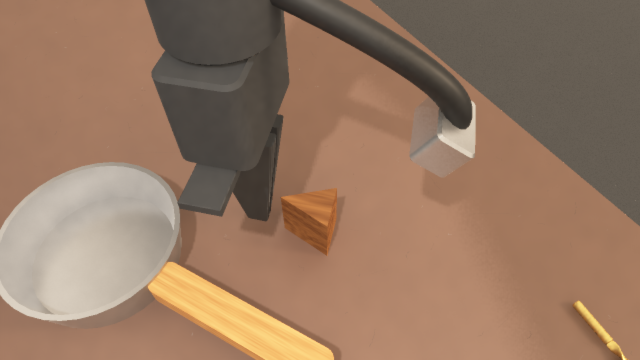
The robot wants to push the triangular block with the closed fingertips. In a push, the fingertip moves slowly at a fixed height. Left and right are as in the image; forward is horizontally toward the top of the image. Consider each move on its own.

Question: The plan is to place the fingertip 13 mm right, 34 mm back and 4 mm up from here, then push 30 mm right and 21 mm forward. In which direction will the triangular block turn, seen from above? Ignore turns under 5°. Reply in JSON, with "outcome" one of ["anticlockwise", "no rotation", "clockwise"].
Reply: {"outcome": "anticlockwise"}

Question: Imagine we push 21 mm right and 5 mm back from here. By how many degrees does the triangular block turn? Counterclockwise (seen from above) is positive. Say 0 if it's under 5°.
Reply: 0

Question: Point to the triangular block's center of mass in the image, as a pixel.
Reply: (315, 219)

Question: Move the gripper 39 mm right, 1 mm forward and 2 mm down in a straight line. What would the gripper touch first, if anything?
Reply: The triangular block

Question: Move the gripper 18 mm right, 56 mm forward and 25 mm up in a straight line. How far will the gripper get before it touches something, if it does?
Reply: All the way
